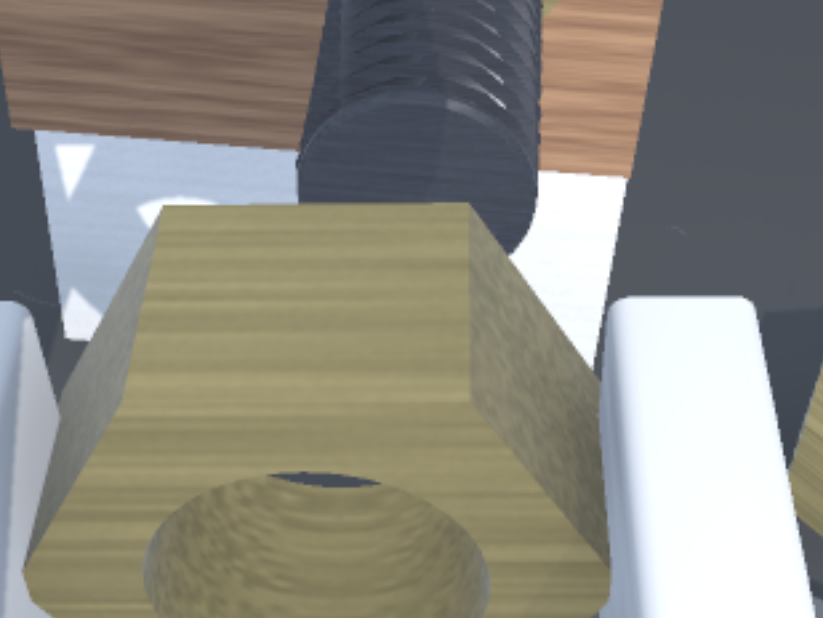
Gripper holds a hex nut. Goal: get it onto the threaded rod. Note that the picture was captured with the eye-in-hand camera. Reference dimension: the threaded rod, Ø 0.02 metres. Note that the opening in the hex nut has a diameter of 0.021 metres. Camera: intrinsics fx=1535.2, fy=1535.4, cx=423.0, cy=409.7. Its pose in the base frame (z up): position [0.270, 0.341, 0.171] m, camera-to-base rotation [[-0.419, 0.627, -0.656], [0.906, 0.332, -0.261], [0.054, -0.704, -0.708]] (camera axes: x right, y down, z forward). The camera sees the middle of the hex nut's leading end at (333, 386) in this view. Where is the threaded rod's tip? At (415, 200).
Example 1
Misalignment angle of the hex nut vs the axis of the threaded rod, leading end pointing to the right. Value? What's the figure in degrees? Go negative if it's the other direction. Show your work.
Leading end at (333, 386)
10 mm back along its center line: (324, 498)
If it were straight, that would be at (316, 496)
The difference has a component of 7.4 px to the right
At about 15.77 px/mm, that's 7.4 / 15.77 = 0.5 mm
Its back end leans asin(0.5 / 10) = 3° that way, so its leading end points to the left
Answer: -3

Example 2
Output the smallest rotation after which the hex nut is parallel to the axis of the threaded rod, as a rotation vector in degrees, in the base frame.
[0, -1, -3]

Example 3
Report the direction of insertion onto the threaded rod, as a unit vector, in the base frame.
[-0.93, -0.36, 0.00]

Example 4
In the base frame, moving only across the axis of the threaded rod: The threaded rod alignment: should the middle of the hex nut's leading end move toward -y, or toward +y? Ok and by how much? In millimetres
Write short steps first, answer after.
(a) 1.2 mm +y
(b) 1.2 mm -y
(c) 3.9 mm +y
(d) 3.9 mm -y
Move to the right ≈ 4.3 mm, along [-0.36, 0.93, -0.06]
Move further from the camera ≈ 1.3 mm, along [0.02, -0.06, -1.00]
y: 4.3 × 0.93 + 1.3 × -0.06 = 3.9 mm
Answer: c

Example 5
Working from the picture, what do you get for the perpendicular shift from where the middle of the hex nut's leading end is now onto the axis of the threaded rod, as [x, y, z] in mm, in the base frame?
[-1.5, 3.9, -1.6]

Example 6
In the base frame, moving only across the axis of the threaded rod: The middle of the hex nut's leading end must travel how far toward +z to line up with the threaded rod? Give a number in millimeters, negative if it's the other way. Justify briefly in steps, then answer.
Move to the right ≈ 4.3 mm, along [-0.36, 0.93, -0.06]
Move further from the camera ≈ 1.3 mm, along [0.02, -0.06, -1.00]
z: 4.3 × -0.06 + 1.3 × -1.0 = -1.6 mm
Answer: -1.6

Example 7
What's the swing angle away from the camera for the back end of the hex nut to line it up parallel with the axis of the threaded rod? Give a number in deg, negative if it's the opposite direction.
-1

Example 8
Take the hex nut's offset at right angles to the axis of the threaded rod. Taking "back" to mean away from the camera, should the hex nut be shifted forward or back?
back

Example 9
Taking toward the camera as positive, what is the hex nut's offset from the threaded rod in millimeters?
1.3 mm
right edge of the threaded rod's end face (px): (528, 215)
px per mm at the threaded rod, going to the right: 12.6
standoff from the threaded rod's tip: 23.5 mm
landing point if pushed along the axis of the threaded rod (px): (363, 180)
